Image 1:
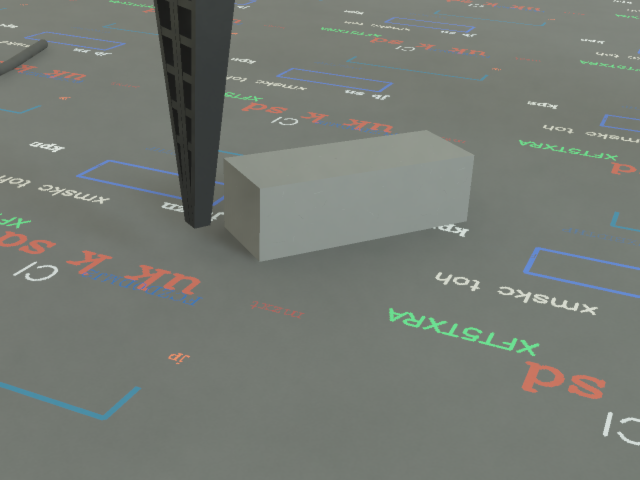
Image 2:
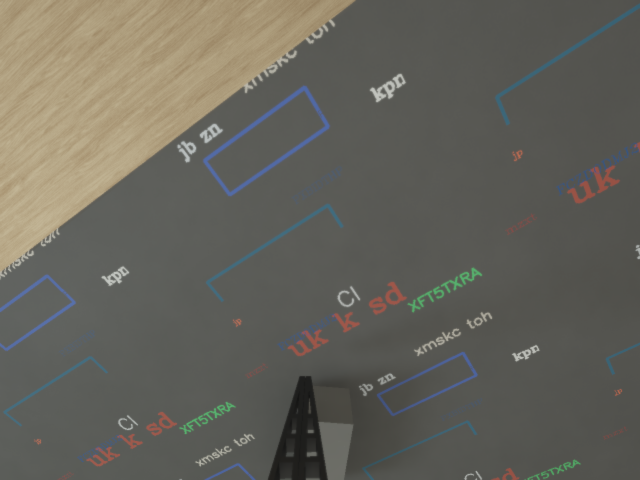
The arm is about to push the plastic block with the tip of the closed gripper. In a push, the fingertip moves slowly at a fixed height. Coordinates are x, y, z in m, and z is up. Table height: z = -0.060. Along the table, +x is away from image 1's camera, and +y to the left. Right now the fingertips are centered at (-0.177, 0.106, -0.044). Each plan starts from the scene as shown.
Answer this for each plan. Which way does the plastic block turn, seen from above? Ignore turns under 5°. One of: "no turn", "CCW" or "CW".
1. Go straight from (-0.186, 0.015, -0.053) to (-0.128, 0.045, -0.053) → CCW
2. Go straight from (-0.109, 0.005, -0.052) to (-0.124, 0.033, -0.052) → no turn
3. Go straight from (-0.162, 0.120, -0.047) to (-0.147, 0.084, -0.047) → no turn
